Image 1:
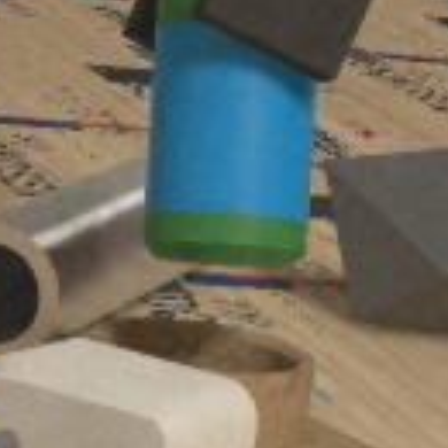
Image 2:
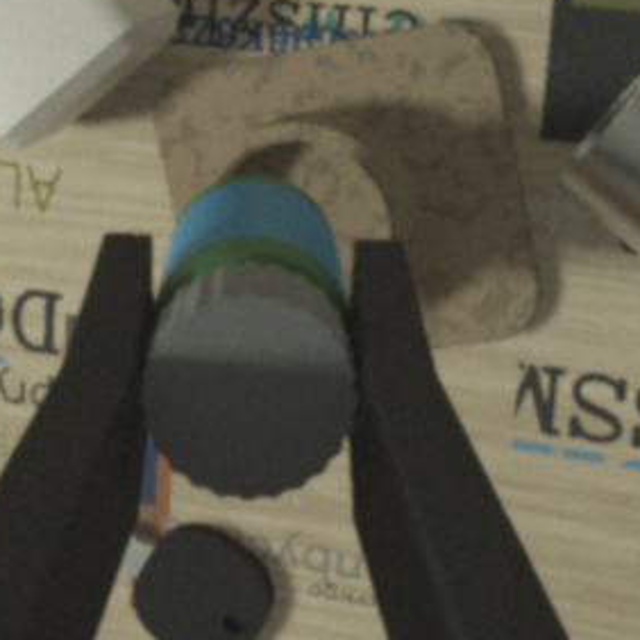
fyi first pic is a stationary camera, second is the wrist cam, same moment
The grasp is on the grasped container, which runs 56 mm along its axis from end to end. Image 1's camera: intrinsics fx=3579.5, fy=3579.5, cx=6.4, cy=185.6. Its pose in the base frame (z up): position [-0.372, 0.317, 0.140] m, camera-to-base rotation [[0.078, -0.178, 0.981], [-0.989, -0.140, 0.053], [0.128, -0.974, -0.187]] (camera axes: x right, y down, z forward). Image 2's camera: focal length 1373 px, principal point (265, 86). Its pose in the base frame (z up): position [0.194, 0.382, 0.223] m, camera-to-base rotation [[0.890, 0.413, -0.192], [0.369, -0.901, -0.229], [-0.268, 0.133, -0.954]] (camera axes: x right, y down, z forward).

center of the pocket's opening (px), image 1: (202, 346)
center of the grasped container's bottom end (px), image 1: (223, 261)
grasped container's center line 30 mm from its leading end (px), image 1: (235, 66)
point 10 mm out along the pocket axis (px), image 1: (211, 283)
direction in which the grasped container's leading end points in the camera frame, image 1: [-0.07, 0.99, -0.08]
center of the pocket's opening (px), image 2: (299, 232)
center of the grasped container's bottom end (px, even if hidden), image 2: (252, 252)
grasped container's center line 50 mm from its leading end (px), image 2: (249, 378)
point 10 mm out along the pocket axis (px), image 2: (282, 247)
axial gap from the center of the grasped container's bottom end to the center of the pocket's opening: 14.2 mm
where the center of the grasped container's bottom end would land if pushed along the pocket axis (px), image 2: (277, 230)
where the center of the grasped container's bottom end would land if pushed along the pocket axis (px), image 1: (210, 352)

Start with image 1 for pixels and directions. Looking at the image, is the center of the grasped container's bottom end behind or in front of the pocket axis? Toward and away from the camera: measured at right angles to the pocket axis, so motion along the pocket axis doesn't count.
in front

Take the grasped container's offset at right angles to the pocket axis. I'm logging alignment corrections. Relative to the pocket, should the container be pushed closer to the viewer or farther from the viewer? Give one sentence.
It should be pushed farther from the viewer.

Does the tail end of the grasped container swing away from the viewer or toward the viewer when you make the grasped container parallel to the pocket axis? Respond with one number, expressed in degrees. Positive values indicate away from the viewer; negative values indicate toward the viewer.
-15

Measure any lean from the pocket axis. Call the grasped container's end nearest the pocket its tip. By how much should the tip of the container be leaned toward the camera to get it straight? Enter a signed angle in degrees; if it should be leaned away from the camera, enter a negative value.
-15°

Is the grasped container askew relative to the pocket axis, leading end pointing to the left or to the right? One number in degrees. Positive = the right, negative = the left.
+5

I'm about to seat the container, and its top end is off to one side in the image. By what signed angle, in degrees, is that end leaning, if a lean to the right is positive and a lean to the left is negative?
-5°

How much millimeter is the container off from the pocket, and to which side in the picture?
1.3 mm to the right

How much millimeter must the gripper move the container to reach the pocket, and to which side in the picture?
1.3 mm to the left

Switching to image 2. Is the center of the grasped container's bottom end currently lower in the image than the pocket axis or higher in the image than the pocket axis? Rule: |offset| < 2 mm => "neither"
neither

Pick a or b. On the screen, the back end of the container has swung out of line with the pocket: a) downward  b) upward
a
